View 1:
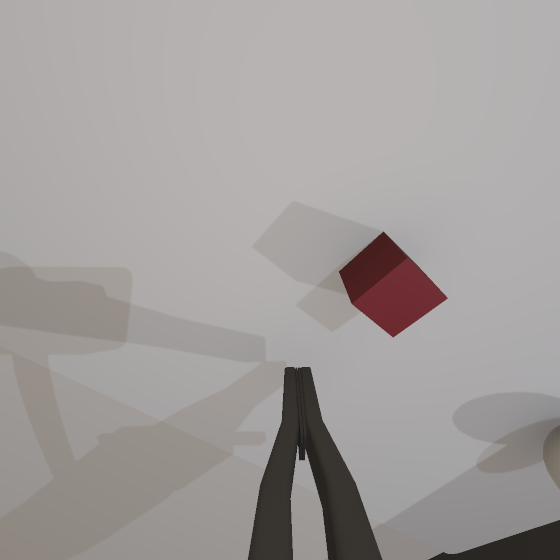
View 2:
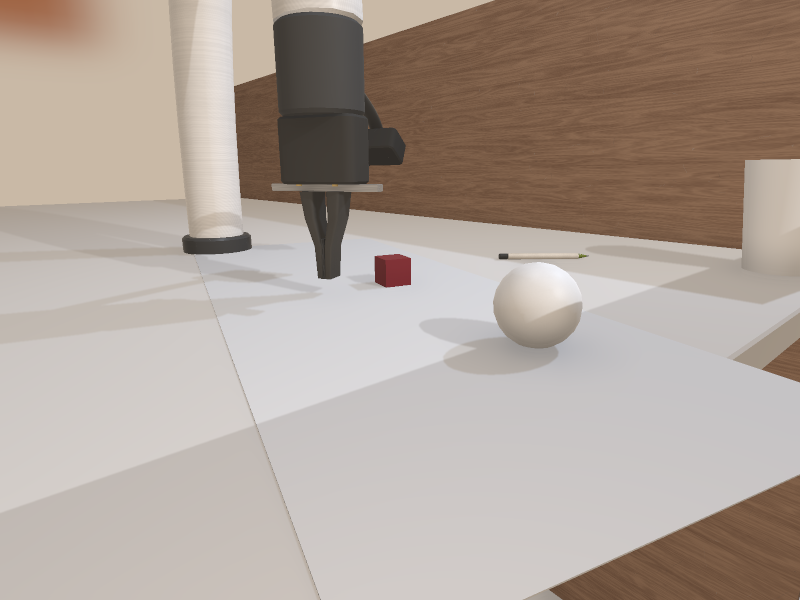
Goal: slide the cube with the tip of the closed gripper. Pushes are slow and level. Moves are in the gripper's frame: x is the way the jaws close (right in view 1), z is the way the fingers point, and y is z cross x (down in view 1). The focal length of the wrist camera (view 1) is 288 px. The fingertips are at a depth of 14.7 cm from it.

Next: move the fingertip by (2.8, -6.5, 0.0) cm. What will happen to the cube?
It slides, and turns clockwise by about 50° (seen from above).

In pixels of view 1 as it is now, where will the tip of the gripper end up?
(370, 266)
